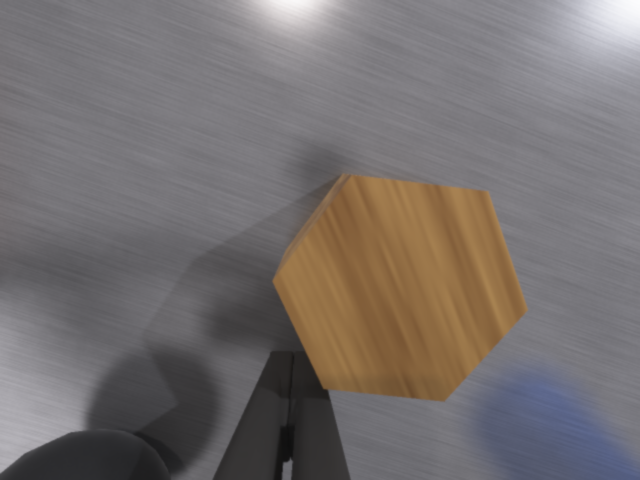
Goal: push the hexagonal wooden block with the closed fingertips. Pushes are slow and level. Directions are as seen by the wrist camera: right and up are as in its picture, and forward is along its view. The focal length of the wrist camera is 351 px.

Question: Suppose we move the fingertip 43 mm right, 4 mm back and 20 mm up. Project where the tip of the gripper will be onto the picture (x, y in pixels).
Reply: (415, 315)

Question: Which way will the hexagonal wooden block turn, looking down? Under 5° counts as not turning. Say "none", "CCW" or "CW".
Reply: CCW
